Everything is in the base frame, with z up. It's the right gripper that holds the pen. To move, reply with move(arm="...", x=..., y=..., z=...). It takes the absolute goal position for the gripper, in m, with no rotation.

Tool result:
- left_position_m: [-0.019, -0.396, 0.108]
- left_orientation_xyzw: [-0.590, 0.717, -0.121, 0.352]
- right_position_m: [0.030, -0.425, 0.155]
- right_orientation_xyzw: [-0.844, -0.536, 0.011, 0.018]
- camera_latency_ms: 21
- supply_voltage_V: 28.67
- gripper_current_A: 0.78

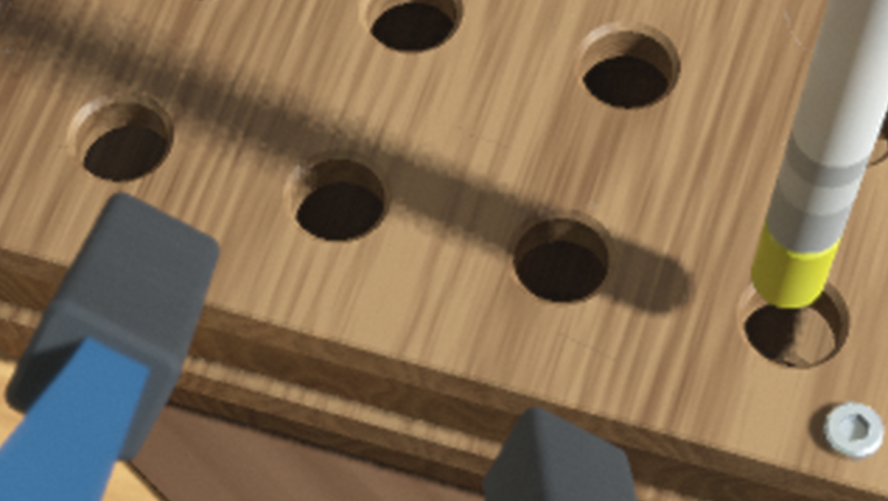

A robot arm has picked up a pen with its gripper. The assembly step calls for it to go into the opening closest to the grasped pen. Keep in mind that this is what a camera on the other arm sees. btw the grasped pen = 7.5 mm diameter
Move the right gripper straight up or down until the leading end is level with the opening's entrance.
move(arm="right", x=0.030, y=-0.425, z=0.143)

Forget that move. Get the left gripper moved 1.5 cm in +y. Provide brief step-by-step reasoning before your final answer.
Now at [-0.019, -0.396, 0.108]
Move by [0.000, 0.015, 0.000]
x: -0.019 + 0.000 = -0.019
y: -0.396 + 0.015 = -0.381
z: 0.108 + 0.000 = 0.108
Final answer: move(arm="left", x=-0.019, y=-0.381, z=0.108)
